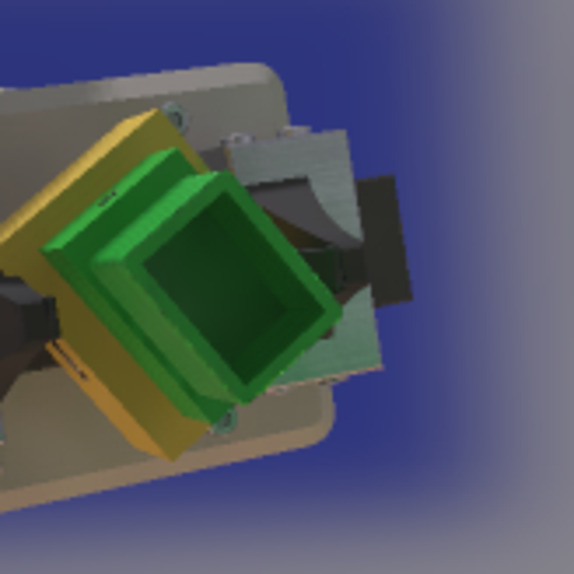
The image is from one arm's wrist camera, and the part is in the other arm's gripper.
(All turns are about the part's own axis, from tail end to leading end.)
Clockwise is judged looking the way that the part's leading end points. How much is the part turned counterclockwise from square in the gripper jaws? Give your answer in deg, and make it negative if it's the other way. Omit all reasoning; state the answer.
-32
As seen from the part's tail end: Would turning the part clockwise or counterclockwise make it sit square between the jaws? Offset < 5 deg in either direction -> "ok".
counterclockwise
